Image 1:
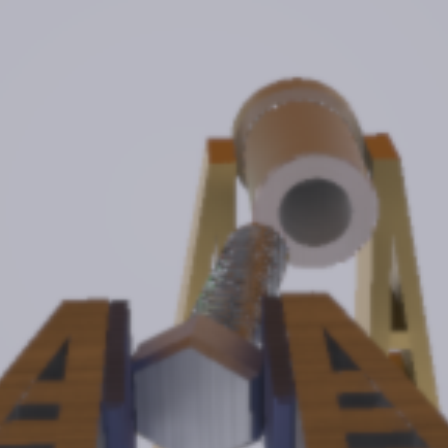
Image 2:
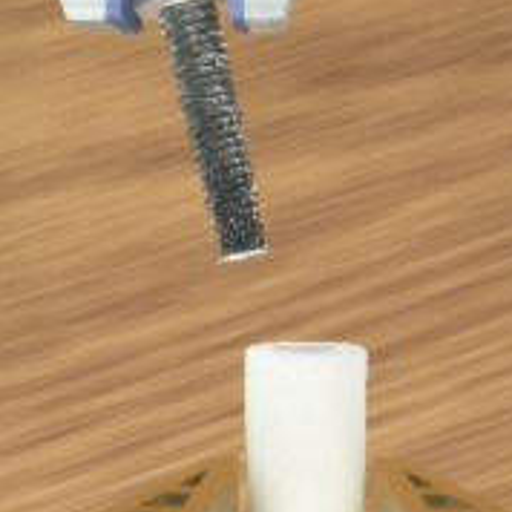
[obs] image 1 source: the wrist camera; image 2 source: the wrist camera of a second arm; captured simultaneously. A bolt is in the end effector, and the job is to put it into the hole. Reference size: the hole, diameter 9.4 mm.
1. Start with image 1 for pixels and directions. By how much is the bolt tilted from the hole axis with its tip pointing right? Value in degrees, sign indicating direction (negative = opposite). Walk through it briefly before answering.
Tip at (257, 252)
30 mm back along its center line: (208, 369)
If it were straight, that would be at (275, 369)
The difference has a component of 65.8 px left
At about 10.16 px/mm, that's 65.8 / 10.16 = 6.5 mm
Its rear end leans asin(6.5 / 30) = 13° that way, so its tip points right
=> 13
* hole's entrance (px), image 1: (315, 212)
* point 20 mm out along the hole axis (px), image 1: (332, 275)
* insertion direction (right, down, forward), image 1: [-0.01, -0.35, 0.93]
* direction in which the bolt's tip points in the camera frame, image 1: [0.21, -0.36, 0.91]
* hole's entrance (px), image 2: (306, 348)
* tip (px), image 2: (245, 257)
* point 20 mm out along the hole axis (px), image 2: (306, 194)
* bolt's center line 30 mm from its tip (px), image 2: (190, 21)
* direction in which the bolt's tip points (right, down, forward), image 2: [0.22, 0.96, 0.18]
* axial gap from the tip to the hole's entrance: 12.0 mm
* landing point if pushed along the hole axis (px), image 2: (245, 348)
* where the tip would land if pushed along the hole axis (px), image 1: (252, 216)
